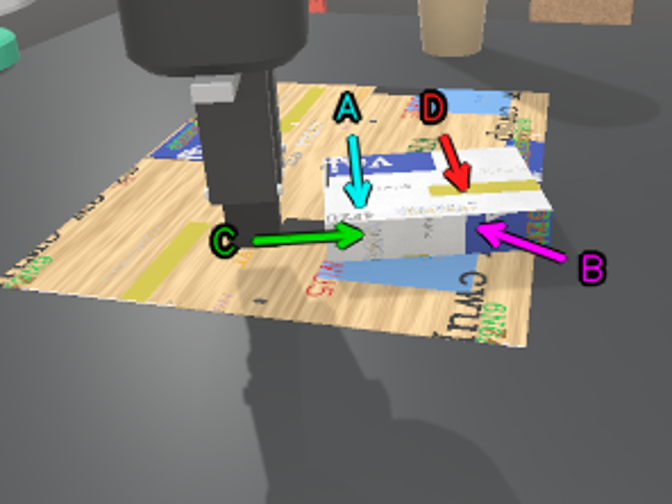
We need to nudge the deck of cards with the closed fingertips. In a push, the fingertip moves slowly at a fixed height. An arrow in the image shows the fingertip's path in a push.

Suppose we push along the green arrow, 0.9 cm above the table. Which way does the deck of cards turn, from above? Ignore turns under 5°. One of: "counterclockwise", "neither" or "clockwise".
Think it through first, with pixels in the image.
The push goes from (256, 240) to (358, 234).
In the image, it goes mostly right.
The center of mass is at (428, 200).
The push's line passes below the center of mass.
Pushing right, below the center of mass, turns it counterclockwise.
Answer: counterclockwise
